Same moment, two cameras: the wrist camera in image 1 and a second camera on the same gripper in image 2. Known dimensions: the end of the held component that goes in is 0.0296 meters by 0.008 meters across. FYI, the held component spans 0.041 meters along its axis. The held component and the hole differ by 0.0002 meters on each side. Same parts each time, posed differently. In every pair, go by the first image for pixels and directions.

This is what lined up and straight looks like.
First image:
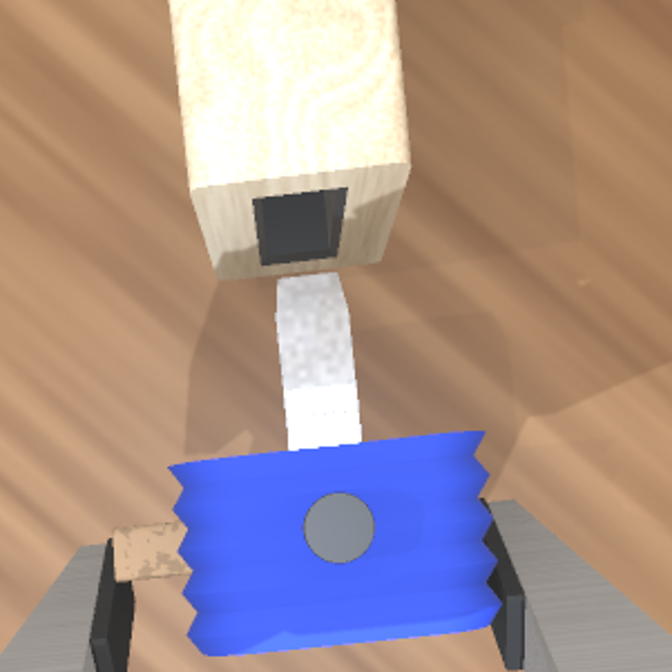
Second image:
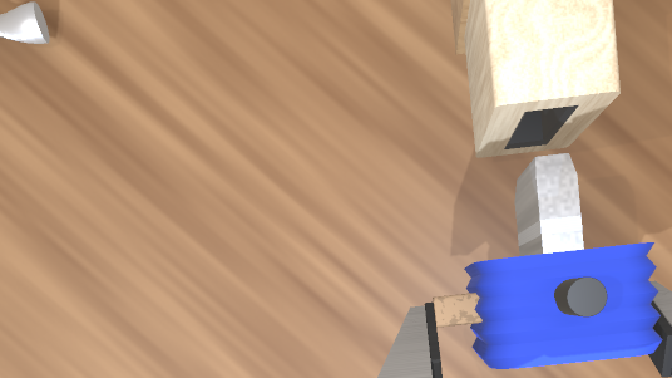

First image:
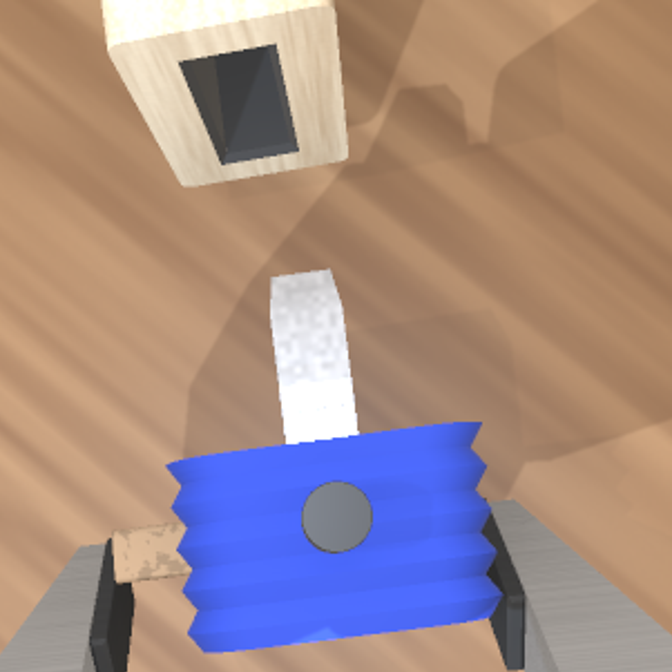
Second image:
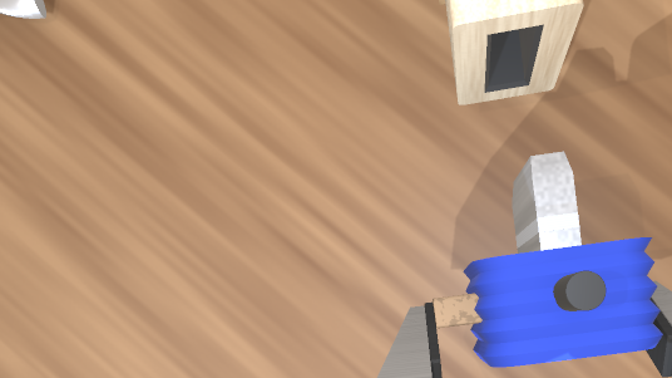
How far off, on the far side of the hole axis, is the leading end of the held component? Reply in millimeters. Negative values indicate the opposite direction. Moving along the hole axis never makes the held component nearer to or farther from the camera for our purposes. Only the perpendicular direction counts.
6

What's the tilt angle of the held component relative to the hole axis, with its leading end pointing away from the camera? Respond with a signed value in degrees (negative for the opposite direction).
0
